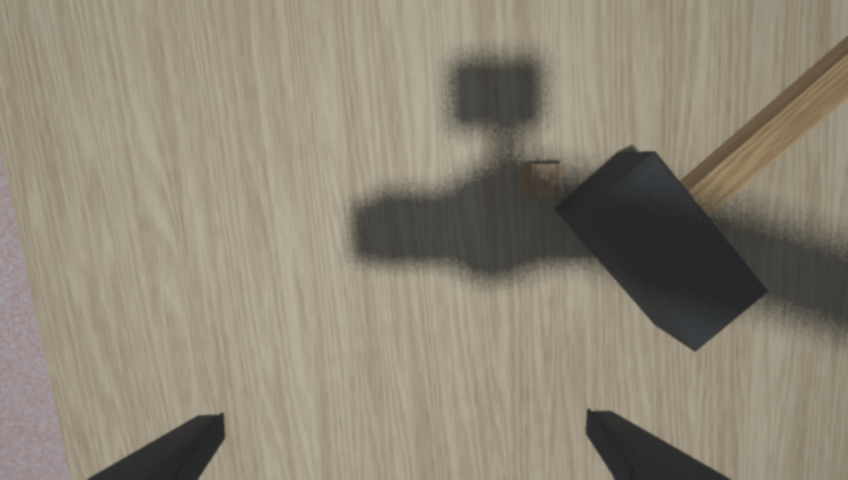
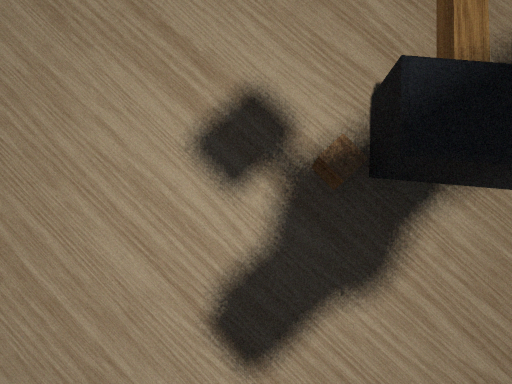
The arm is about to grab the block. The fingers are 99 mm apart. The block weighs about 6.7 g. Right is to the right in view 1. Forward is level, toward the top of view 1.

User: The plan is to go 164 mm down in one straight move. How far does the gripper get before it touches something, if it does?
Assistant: All the way
